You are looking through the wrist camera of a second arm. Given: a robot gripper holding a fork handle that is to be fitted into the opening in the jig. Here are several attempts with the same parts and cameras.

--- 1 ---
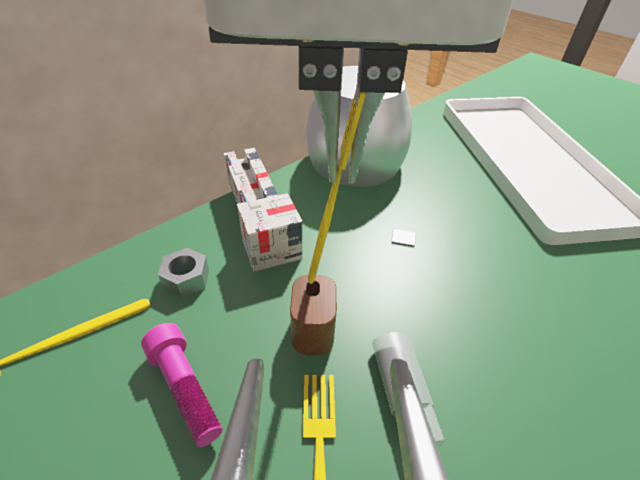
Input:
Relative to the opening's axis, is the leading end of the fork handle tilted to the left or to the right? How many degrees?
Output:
9 degrees left
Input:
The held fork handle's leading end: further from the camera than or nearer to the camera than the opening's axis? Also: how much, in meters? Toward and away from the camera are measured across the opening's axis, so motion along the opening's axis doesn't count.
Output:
0.0029 m further
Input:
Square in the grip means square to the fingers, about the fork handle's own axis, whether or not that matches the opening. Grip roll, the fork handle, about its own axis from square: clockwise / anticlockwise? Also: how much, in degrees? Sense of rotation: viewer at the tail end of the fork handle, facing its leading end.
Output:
0 degrees
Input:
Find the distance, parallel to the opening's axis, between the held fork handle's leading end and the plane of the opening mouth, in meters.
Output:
0.0047 m

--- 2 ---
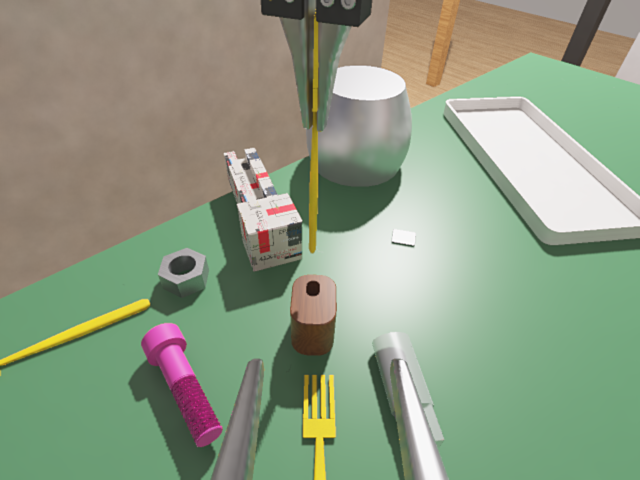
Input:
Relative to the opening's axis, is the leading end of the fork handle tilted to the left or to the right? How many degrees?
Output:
0 degrees
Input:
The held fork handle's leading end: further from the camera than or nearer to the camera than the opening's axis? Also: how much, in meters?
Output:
0.0073 m further
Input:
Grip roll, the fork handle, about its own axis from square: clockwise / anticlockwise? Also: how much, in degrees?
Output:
18 degrees anticlockwise
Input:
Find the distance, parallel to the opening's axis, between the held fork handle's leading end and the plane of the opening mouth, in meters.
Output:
0.0282 m

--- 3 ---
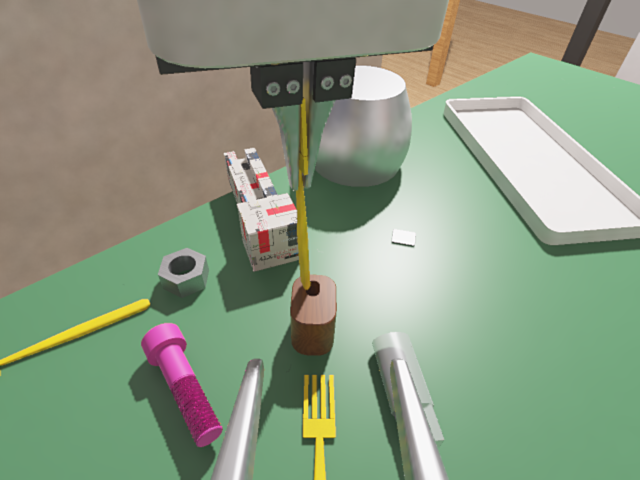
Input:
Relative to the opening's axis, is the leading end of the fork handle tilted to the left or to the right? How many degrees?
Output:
2 degrees right
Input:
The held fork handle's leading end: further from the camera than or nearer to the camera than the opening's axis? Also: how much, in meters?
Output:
0.0013 m further
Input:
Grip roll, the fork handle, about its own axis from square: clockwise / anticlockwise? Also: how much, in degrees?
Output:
6 degrees anticlockwise
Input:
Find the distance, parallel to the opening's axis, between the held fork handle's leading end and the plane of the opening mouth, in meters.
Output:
0.0002 m

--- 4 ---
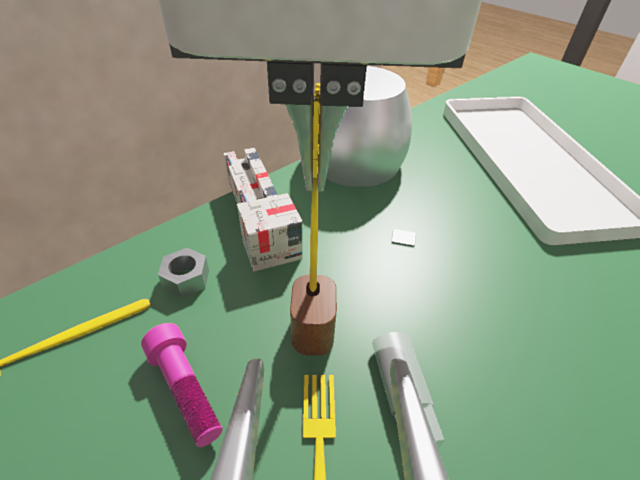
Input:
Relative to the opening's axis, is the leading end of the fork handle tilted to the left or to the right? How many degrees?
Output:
0 degrees
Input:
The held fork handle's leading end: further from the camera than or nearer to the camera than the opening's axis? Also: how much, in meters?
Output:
0.0000 m
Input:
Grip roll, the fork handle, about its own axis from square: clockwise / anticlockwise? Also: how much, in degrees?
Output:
0 degrees
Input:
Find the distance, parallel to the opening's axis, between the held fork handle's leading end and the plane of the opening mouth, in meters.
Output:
0.0001 m

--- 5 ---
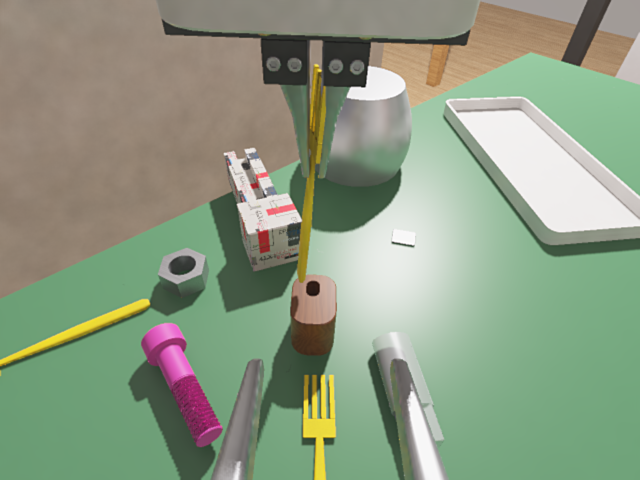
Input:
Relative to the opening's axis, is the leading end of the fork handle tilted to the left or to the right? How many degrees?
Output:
4 degrees left
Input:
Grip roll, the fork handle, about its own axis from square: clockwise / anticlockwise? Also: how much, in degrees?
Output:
16 degrees anticlockwise
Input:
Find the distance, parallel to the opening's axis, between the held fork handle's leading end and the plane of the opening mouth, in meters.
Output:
0.0086 m
